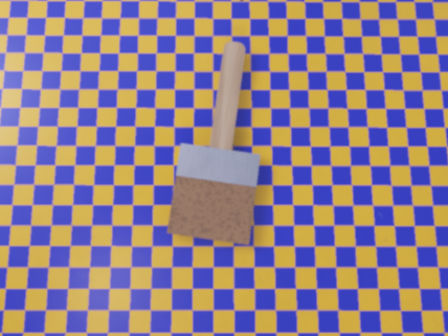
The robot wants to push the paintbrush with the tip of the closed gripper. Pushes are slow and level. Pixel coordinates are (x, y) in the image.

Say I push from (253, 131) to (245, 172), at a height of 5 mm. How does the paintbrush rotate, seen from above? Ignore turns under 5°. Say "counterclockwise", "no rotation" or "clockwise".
clockwise

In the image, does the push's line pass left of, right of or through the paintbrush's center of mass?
Right of it

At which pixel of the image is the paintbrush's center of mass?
(218, 161)

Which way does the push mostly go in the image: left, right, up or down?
down
